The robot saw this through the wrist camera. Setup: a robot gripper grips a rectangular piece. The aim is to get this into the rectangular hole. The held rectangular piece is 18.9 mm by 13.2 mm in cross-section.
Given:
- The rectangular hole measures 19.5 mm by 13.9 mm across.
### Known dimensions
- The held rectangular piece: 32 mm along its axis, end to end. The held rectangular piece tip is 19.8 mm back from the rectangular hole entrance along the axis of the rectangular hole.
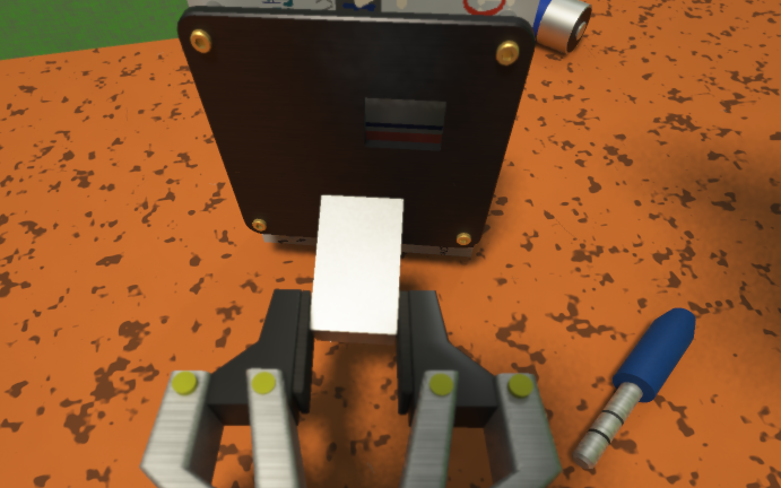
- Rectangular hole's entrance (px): x=403, y=125
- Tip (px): x=363, y=210
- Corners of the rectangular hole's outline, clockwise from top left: x=363, y=97, x=447, y=101, x=440, y=151, x=364, y=146
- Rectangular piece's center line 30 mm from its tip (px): x=354, y=330
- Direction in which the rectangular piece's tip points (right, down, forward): [0.06, -0.98, 0.21]
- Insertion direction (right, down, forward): [0.11, -0.87, 0.48]
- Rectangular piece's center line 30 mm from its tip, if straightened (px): x=347, y=314
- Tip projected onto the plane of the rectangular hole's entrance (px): x=371, y=154
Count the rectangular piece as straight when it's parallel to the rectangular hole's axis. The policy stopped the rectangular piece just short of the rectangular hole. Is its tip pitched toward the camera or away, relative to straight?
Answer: Its tip is pitched toward the camera.
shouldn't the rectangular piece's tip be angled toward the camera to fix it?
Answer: no
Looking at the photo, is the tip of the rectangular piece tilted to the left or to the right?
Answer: To the left.
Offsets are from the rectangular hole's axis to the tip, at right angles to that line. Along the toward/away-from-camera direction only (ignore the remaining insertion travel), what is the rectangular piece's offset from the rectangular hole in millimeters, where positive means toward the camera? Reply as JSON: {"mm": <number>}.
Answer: {"mm": -10}
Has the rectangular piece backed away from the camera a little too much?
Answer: Yes
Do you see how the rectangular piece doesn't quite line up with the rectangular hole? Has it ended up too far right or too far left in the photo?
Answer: It's ended up too far left.
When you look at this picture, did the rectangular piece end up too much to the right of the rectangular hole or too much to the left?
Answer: left
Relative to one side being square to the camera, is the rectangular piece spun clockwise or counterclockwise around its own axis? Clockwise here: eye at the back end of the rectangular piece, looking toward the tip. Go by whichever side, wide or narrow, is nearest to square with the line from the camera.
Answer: Counterclockwise
